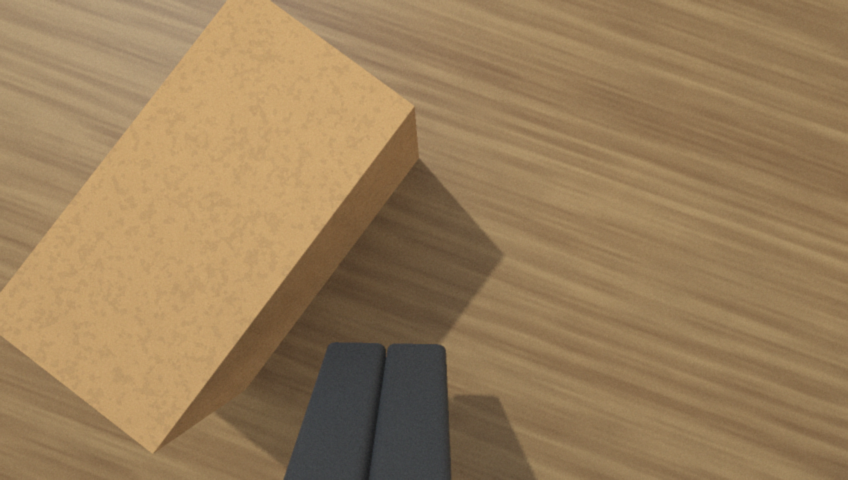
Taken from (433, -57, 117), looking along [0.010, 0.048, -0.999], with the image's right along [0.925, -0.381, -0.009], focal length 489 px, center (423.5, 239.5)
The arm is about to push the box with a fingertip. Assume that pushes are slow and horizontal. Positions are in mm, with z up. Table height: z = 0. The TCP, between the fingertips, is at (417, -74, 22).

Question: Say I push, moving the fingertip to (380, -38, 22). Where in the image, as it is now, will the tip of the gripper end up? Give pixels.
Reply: (140, 277)

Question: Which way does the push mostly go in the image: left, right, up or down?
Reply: left

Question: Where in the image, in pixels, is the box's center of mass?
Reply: (244, 222)

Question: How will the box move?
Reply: It slides, and turns clockwise by about 45° (seen from above).

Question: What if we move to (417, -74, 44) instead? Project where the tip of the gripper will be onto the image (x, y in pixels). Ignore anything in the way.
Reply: (374, 410)
